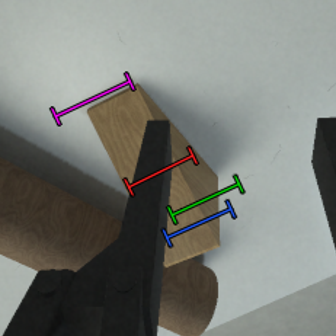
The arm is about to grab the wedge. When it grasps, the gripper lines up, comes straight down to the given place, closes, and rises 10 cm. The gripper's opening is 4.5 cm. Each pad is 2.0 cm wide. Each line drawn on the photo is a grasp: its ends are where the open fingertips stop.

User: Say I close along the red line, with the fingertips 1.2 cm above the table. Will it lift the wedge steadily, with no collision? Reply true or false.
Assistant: true
